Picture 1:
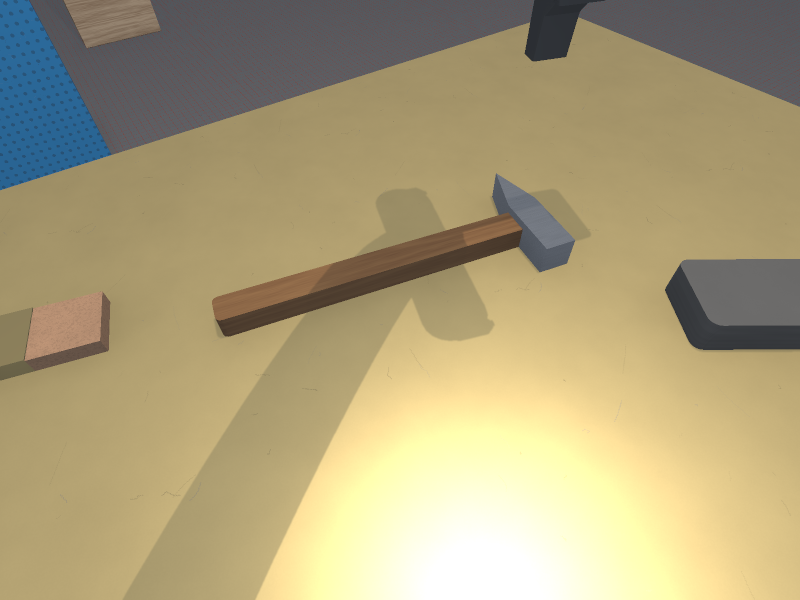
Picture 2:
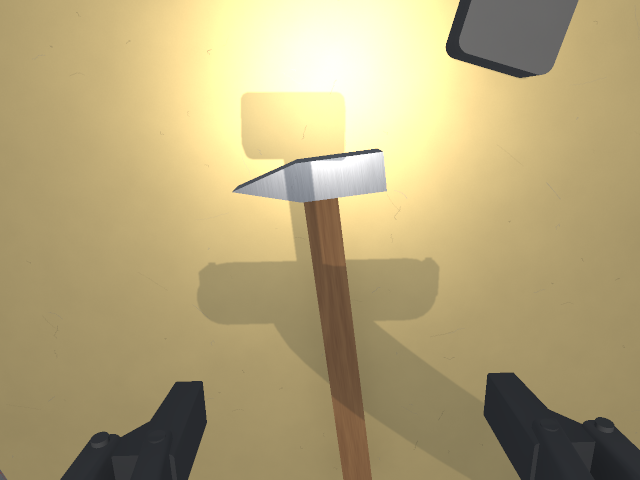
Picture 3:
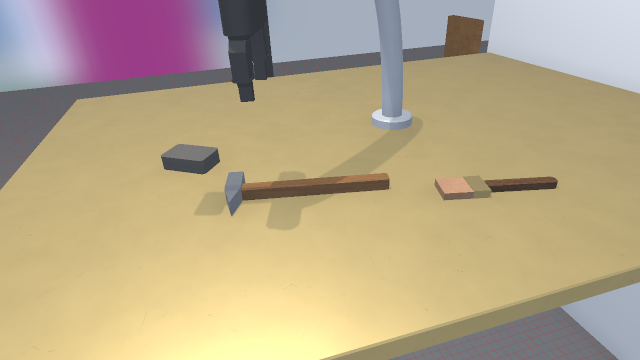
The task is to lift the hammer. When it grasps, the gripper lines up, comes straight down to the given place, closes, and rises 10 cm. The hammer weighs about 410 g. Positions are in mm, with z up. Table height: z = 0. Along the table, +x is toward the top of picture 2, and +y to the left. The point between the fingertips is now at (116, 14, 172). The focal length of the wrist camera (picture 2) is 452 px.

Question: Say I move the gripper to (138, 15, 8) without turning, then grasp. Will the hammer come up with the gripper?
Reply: Yes.

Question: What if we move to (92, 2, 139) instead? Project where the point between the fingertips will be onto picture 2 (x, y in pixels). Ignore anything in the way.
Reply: (367, 399)
